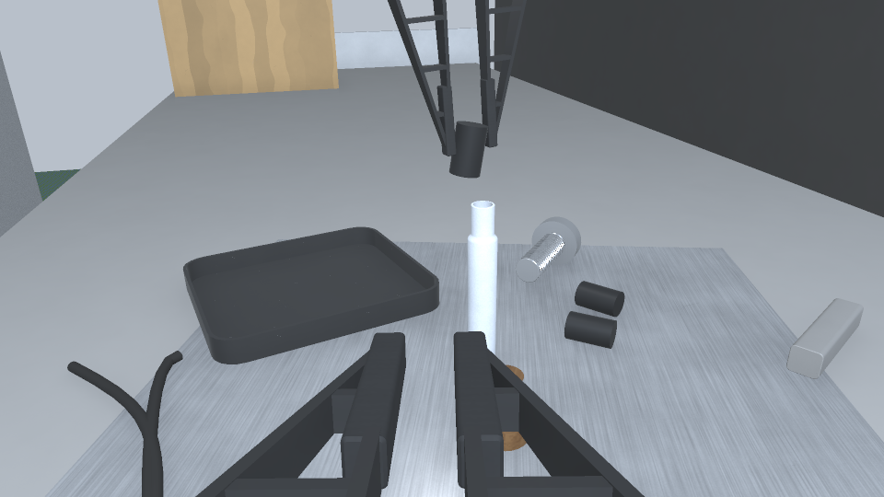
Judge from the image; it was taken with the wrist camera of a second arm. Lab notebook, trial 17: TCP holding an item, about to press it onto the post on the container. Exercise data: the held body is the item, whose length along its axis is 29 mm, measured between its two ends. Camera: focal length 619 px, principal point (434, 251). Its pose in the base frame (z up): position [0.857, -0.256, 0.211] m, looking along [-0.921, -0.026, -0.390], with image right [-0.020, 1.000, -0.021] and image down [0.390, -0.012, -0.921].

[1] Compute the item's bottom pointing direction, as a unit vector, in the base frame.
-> [0.05, -0.16, -0.99]
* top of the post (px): (482, 204)
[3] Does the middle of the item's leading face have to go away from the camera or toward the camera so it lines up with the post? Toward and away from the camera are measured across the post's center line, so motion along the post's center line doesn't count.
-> toward
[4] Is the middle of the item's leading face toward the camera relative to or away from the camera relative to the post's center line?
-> away
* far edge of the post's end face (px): (482, 200)
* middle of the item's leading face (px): (464, 174)
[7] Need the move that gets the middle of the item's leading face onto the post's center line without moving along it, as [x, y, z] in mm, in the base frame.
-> [29.0, 9.3, 0.0]
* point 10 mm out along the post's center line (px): (483, 186)
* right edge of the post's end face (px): (494, 204)
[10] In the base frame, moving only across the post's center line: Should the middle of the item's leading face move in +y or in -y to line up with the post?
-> +y
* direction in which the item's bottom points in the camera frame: [-0.14, 0.93, 0.34]
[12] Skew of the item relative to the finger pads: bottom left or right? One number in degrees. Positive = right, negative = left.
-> -13
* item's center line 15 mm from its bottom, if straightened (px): (464, 148)
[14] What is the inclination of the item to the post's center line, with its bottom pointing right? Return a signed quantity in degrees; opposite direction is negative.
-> -9
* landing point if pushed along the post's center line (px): (464, 188)
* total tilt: 10°
